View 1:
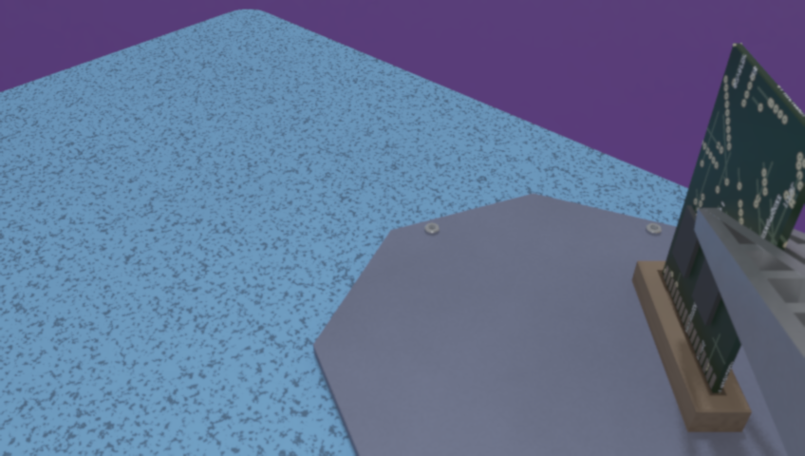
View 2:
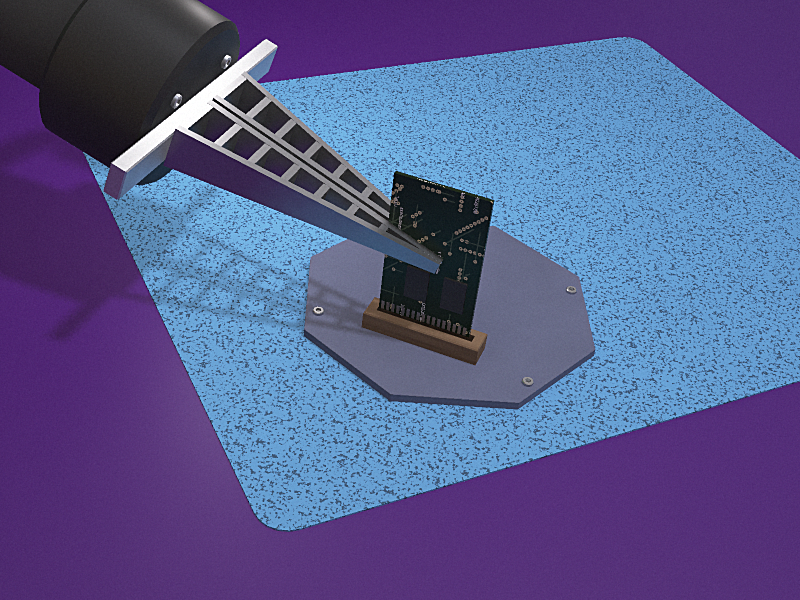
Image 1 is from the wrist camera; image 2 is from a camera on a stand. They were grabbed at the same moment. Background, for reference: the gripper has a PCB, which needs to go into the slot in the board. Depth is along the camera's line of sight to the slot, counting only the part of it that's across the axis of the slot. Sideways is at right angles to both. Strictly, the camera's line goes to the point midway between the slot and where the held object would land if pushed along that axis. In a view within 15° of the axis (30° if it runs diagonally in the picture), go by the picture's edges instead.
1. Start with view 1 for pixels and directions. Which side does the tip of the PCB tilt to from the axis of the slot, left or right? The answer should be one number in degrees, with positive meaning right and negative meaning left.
0
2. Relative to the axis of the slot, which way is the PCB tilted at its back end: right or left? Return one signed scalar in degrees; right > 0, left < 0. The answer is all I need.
0
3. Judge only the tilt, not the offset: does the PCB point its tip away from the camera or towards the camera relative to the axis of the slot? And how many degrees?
0°
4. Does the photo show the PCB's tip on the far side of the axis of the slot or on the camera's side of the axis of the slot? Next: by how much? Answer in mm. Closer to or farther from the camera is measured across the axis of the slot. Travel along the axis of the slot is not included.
camera's side, 0.7 mm
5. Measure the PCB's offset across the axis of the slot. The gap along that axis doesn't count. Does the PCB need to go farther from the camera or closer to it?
Farther from the camera, by 0.7 mm.
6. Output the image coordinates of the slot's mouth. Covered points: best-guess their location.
(688, 326)
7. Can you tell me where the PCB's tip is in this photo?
(688, 328)
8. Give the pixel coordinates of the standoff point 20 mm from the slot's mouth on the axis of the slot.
(713, 258)
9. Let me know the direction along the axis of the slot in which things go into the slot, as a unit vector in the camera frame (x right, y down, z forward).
[0.00, 0.78, 0.63]
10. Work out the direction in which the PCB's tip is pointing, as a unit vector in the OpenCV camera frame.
[0.00, 0.78, 0.63]
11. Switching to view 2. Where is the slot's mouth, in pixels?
(425, 322)
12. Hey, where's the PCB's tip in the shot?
(424, 321)
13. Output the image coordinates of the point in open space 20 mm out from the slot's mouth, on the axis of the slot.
(431, 279)
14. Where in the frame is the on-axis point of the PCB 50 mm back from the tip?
(440, 207)
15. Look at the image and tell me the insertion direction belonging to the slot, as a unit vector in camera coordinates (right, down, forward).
[-0.10, 0.78, 0.62]
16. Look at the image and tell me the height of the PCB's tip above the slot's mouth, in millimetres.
0.2 mm
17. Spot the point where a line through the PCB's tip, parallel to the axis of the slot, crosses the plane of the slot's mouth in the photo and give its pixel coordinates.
(423, 321)
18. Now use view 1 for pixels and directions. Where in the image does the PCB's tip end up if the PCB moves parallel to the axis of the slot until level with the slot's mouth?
(688, 328)
